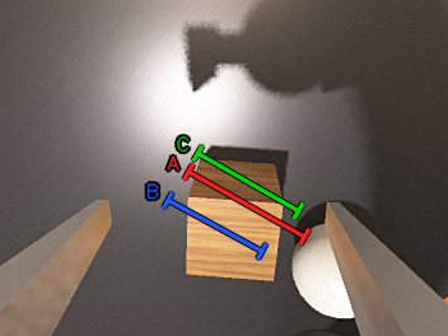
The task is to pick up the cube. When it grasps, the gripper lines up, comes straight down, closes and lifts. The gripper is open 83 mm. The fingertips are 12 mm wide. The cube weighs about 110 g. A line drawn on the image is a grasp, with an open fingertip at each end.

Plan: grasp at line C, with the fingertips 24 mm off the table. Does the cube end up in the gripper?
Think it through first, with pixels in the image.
Open fingertips: (197, 153) and (298, 210)
Way in: clear.
The fingers overlap it by 33 mm from their tips.
They meet a corner or a slope.
That's too steep for friction to hold.
Answer: No
